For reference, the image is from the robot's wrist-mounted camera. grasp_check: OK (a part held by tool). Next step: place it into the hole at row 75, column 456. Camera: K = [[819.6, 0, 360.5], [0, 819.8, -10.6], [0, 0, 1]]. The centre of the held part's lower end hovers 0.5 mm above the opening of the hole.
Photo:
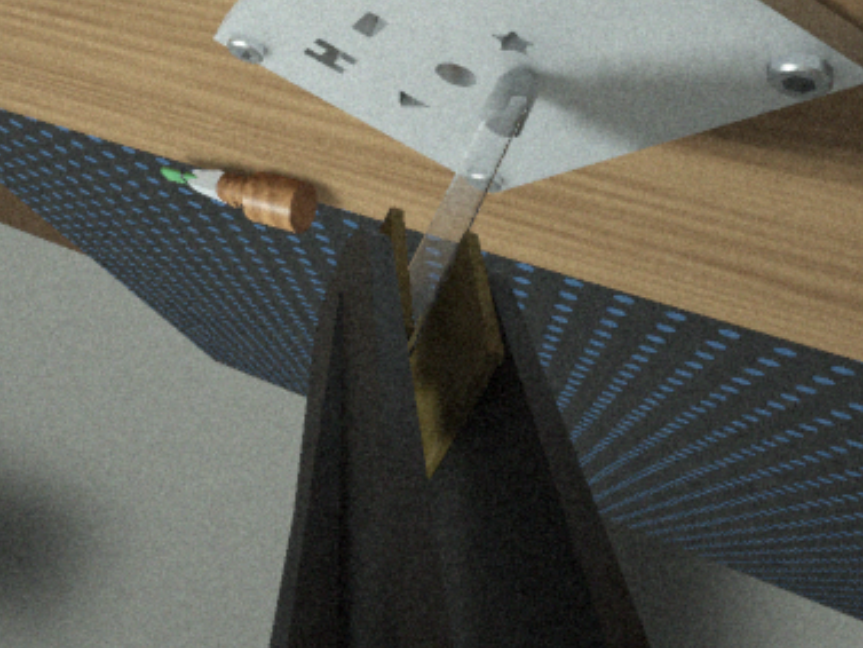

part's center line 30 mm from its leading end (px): [432, 260]
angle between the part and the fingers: 41.5°
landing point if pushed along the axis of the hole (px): [522, 74]

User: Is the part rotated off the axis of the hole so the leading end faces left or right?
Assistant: right

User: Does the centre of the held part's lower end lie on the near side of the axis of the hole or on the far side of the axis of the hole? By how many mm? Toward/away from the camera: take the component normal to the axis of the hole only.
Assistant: near side, 7 mm

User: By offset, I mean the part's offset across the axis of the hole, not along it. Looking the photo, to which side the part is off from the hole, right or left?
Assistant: Right
